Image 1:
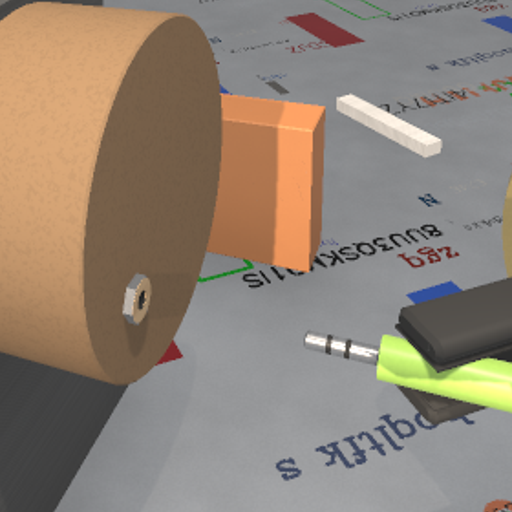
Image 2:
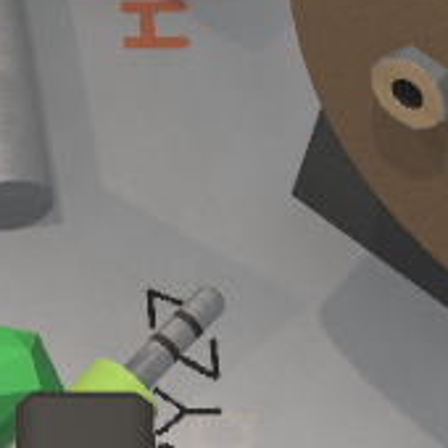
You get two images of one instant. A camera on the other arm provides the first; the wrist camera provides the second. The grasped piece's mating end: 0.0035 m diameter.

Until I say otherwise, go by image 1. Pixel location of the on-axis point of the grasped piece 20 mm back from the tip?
[414, 364]
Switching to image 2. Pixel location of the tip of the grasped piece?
[214, 295]
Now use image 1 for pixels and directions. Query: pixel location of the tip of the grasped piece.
[304, 338]
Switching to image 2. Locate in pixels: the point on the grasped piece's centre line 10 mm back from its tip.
[152, 361]
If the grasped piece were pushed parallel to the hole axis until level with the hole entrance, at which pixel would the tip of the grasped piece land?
[407, 93]
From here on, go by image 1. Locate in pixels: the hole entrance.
[141, 300]
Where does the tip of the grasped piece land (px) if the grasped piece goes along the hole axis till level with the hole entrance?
[141, 300]
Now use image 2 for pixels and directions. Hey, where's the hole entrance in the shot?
[407, 94]
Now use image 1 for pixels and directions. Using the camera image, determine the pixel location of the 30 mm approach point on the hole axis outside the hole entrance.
[284, 334]
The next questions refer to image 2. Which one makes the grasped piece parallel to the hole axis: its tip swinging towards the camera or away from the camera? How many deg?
0 degrees
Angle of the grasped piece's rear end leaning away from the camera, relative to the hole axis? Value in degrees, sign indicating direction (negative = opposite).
0
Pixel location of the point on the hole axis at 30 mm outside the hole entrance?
[239, 271]
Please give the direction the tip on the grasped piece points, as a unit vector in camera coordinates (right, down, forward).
[0.67, -0.68, 0.31]
